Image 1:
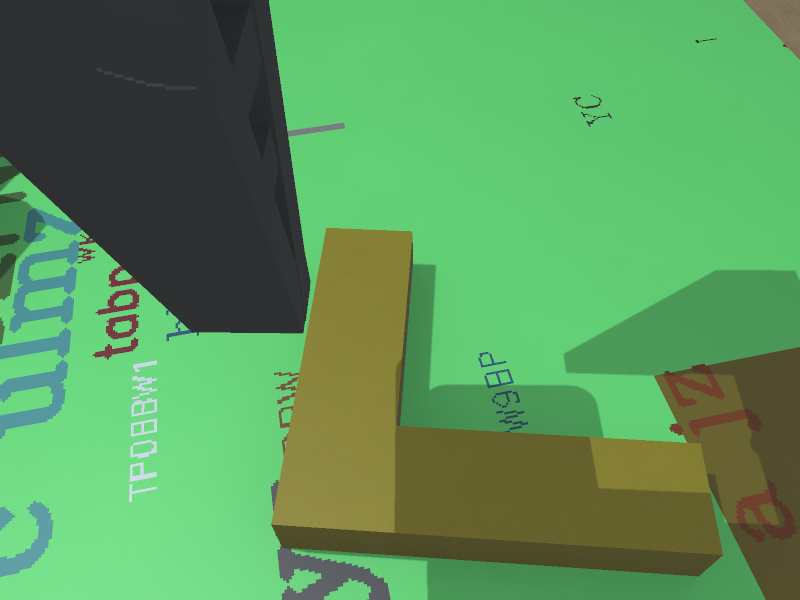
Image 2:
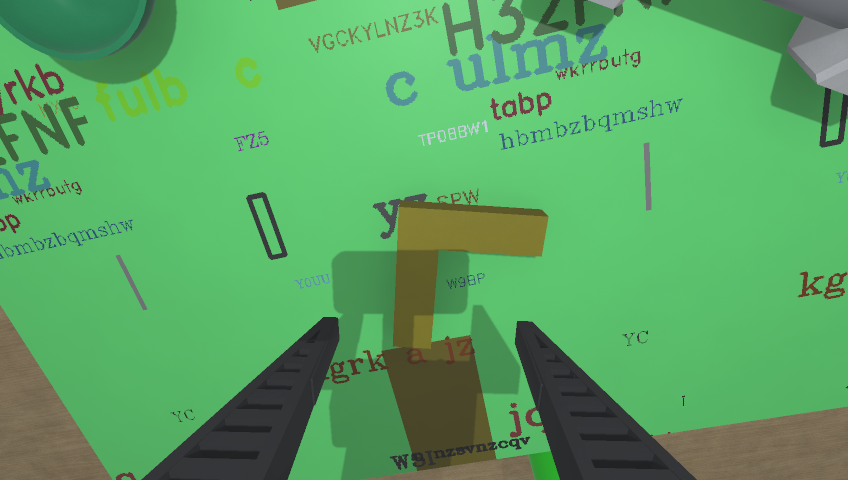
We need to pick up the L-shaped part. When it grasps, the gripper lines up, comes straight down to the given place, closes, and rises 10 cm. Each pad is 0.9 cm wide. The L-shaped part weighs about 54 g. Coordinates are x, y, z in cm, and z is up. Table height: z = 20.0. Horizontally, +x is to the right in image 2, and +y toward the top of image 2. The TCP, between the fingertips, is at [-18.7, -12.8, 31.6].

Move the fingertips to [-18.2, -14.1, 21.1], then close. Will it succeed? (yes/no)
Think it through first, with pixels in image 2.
Open fingertips: [385, 252] and [489, 254]
Their height above the table: 1.1 cm
Way in: a finger hits the L-shaped part at [491, 253].
Answer: no
